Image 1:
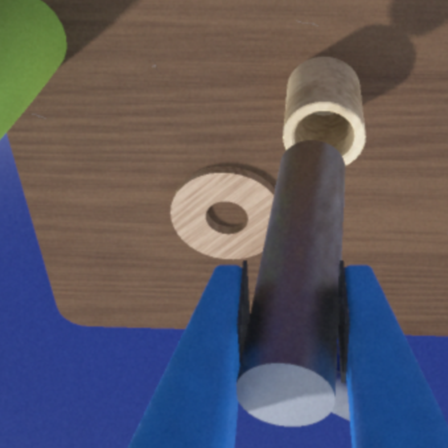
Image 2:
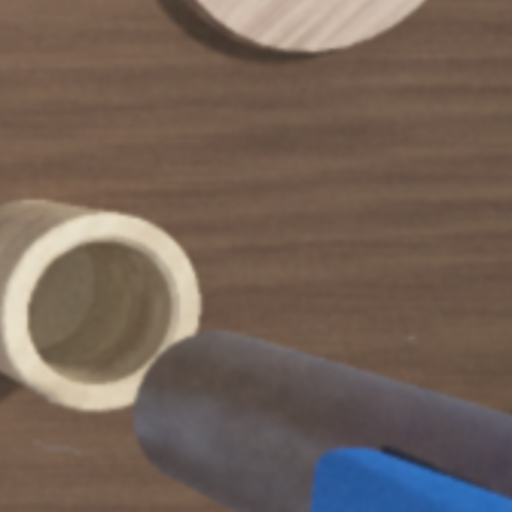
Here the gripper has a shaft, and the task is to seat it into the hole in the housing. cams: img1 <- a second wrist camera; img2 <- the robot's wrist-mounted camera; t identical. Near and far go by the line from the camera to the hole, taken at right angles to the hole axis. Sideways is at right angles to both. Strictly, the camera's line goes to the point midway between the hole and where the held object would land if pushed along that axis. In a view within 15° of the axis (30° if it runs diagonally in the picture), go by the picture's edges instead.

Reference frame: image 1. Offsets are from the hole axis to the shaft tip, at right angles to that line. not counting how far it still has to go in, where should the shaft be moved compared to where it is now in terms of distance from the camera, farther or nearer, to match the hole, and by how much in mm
farther, 7.3 mm
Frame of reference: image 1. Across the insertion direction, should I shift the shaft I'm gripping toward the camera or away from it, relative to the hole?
I should shift it away from the camera.
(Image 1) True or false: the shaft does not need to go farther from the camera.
False
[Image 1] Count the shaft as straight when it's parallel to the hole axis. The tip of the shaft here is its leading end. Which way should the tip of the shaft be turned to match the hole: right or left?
Left
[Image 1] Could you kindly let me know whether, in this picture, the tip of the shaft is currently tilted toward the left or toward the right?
The tip is tilted toward the right.
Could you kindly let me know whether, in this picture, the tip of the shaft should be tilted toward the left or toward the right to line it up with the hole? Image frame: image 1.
The tip should be tilted toward the left.
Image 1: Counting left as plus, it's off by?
3.4 mm
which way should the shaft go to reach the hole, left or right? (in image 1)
right
